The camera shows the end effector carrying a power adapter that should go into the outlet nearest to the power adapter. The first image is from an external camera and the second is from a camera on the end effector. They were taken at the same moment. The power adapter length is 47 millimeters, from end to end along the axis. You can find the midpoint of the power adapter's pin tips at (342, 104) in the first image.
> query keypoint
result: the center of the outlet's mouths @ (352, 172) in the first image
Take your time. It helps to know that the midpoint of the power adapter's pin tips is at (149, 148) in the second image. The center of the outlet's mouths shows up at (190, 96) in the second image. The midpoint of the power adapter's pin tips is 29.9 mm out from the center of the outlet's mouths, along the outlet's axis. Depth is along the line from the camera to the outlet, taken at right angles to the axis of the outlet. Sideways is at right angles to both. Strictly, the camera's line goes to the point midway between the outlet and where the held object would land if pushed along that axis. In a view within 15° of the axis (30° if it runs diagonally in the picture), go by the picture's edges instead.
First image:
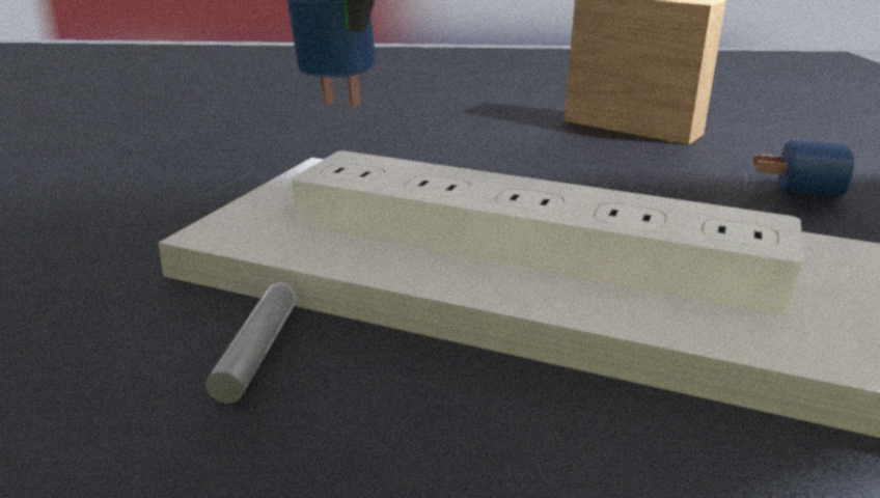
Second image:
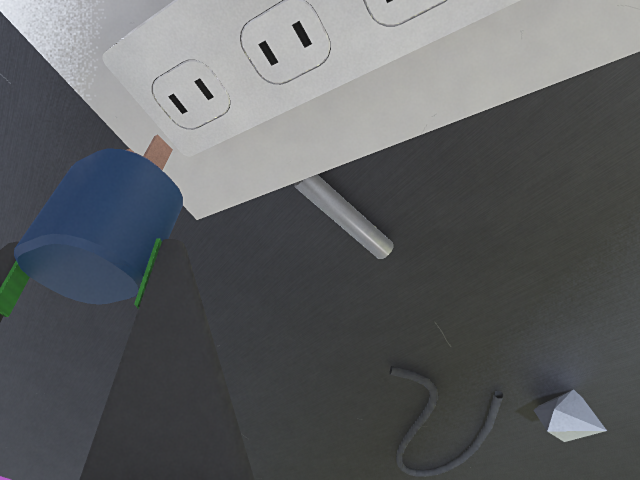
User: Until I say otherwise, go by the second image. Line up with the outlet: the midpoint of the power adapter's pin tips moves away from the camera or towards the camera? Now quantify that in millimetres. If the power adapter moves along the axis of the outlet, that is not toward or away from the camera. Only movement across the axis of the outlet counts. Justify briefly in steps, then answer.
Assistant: The second image: tip at (149, 148), outlet at (190, 96)
The first image: tip at (342, 104), outlet at (352, 172)
Let g be the gap along the axis, d the offset away from the second image's camera, and s the offset to the right in the second image
s ≈ -0.2 mm
In the second image it looks 20.3 mm out along the axis: 0.59 g + 0.81 d = 20.3
In the first image it looks 28.5 mm out along the axis: 0.94 g + 0.06 d - 0.32 s = 28.5
Solving: g = 30.0 mm, d = 3.2 mm
=> towards, 3.2 mm

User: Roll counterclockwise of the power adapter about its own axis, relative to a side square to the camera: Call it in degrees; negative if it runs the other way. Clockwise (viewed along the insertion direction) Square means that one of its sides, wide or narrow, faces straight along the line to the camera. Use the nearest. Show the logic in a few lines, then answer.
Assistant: Across its tip, its midline runs from (142, 141) to (157, 155)
Square to the camera, that would run from (140, 143) to (159, 154)
So it's rolled about 24° clockwise
=> -24

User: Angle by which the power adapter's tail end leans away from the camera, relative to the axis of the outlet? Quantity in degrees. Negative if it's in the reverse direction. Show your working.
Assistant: If it were straight, the power adapter would be seen about 44° from end-on
It's seen about 49° from end-on
Its tail end leans 49 - 44 = 5° away from the camera, so its tip points towards the camera
=> 5

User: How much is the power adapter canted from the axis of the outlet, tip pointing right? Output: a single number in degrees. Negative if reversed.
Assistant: -6

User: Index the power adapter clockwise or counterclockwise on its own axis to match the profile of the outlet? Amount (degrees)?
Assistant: counterclockwise, 1°

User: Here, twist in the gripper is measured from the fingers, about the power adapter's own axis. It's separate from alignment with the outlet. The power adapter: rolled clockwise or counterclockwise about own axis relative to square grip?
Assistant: counterclockwise
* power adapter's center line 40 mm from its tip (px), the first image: (329, 8)
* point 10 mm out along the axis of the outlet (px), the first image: (351, 150)
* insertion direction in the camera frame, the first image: [-0.02, 0.91, 0.42]
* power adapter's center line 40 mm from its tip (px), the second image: (92, 253)
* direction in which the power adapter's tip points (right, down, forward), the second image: [0.13, -0.79, 0.60]
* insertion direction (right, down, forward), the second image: [0.15, -0.70, 0.70]
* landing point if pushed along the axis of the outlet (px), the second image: (185, 102)
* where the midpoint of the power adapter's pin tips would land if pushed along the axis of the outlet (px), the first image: (345, 171)

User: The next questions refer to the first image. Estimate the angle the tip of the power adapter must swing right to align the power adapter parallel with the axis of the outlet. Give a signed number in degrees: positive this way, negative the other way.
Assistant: -6

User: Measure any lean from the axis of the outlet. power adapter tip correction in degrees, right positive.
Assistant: -6
